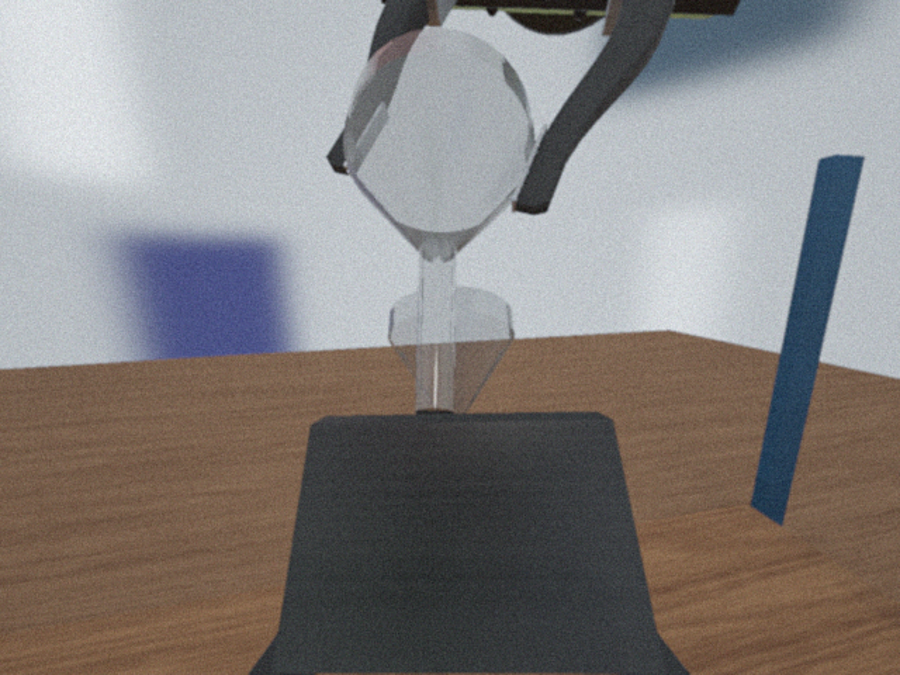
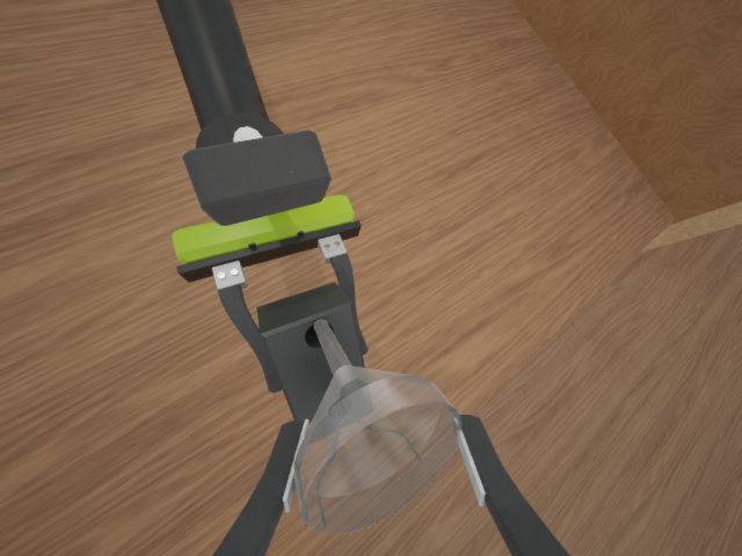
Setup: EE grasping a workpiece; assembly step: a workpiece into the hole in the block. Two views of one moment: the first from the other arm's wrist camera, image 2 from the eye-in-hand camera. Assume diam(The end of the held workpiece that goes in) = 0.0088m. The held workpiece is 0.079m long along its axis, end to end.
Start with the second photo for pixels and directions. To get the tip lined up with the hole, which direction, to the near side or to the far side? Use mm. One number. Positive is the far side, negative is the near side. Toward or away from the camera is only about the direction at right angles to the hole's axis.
6.3
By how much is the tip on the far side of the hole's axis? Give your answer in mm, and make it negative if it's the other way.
-6.3
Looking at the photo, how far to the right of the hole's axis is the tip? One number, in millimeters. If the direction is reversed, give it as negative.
2.9
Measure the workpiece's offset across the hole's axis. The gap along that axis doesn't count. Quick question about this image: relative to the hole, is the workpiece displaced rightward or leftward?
It's displaced rightward.
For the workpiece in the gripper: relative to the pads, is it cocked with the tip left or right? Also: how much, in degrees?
left, 24°
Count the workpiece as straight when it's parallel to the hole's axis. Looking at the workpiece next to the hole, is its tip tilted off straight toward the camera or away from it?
Its tip is tilted off toward the camera.
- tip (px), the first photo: (434,412)
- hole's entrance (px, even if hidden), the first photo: (446,423)
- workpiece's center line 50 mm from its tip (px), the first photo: (438,214)
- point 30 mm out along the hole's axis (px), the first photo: (445,293)
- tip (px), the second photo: (320,324)
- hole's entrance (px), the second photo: (319,335)
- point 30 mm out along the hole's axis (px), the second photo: (336,369)
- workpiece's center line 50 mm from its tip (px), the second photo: (354,395)
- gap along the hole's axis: 0.9 mm
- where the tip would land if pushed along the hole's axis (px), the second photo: (320,323)
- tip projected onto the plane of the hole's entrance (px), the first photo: (434,417)
